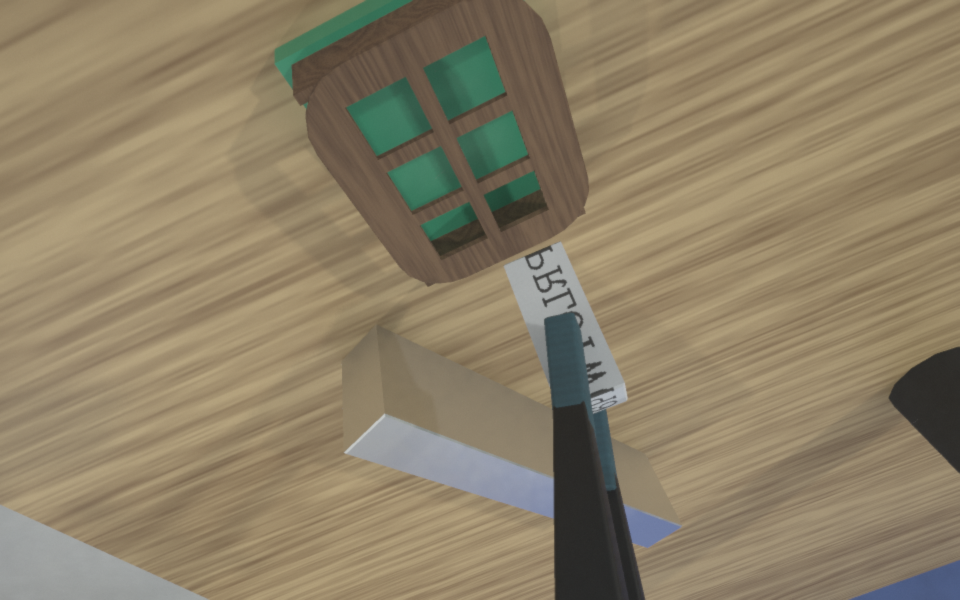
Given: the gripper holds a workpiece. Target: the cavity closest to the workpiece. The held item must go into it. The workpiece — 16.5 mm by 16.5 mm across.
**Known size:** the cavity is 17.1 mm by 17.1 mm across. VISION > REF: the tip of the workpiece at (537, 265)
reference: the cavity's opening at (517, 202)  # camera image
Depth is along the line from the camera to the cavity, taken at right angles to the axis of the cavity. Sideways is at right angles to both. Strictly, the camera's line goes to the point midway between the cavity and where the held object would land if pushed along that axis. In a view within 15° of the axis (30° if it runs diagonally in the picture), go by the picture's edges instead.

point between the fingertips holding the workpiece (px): (575, 354)
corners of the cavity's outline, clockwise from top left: (483, 194), (534, 170), (548, 209), (500, 232)
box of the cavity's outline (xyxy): [483, 170, 548, 232]
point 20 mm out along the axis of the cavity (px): (537, 243)
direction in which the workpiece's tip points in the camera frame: [-0.29, -0.84, 0.46]
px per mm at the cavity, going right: 3.2
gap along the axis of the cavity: 27.9 mm
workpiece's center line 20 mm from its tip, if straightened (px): (562, 317)
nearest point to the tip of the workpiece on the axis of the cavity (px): (546, 261)
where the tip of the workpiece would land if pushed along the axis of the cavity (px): (508, 206)

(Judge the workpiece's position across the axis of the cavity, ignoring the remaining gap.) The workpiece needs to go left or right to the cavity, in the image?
Right

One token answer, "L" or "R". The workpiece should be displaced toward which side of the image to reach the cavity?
R

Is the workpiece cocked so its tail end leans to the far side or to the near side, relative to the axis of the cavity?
far side
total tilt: 14.1 degrees
